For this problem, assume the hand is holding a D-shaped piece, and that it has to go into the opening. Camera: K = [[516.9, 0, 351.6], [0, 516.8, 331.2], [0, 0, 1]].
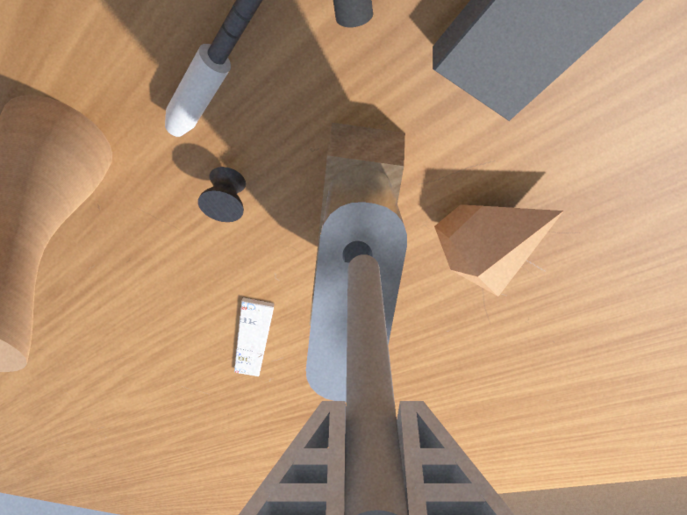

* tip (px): (363, 269)
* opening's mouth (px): (357, 255)
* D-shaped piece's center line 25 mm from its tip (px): (365, 313)
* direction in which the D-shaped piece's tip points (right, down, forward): [0.00, -0.51, 0.86]
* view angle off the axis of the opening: 19 deg
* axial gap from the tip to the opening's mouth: 11 mm
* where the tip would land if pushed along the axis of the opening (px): (362, 255)
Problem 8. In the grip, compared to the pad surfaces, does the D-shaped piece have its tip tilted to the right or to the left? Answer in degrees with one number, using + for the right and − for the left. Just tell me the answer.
0
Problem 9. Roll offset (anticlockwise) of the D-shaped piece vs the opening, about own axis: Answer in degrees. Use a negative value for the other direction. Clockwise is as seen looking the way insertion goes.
8
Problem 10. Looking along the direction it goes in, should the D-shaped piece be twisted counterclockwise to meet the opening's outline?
No.
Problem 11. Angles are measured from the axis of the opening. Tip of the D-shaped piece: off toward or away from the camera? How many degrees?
Toward, 3°
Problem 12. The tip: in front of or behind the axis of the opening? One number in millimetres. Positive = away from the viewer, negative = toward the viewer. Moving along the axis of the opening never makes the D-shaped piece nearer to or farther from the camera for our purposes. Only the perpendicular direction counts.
0
